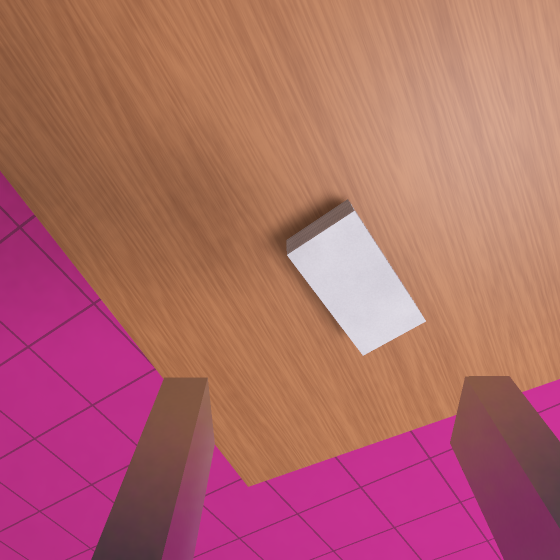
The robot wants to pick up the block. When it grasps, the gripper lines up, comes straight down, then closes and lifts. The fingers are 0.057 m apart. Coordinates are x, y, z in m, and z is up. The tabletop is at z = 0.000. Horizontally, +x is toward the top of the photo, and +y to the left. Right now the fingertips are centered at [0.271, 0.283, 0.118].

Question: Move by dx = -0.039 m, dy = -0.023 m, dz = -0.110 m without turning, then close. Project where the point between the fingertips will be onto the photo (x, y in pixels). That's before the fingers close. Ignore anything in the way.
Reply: [350, 314]

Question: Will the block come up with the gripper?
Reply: No.
